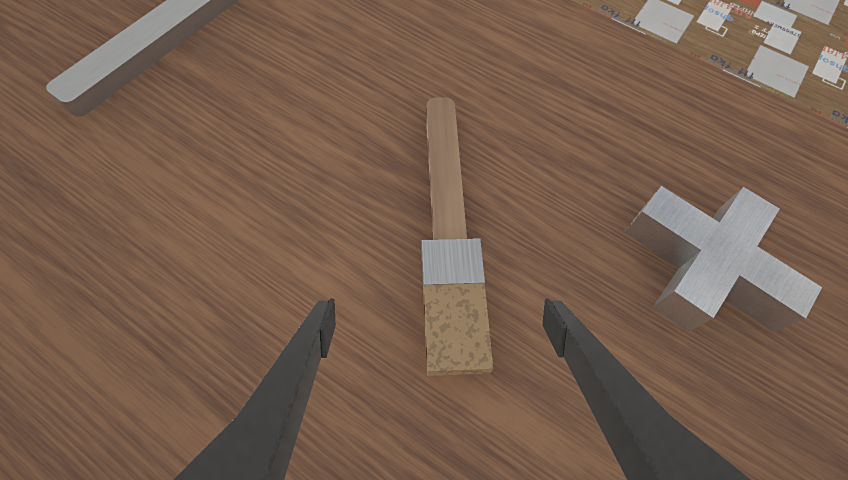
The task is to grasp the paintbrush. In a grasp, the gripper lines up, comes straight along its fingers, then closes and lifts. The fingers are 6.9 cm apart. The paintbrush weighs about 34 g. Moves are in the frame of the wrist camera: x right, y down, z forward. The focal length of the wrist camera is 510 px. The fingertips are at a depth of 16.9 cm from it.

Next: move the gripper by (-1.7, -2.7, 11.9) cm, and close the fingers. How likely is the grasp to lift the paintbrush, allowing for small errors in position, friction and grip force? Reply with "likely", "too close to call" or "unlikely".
unlikely

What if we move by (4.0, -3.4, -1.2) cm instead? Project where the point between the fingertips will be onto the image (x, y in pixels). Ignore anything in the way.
(570, 206)

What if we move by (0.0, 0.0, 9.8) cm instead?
(434, 285)
